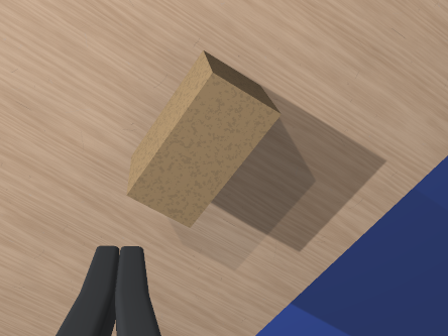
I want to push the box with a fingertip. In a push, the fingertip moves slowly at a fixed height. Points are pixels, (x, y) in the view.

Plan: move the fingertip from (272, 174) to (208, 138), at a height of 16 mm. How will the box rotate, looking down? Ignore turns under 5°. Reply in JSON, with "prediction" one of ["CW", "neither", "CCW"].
{"prediction": "neither"}
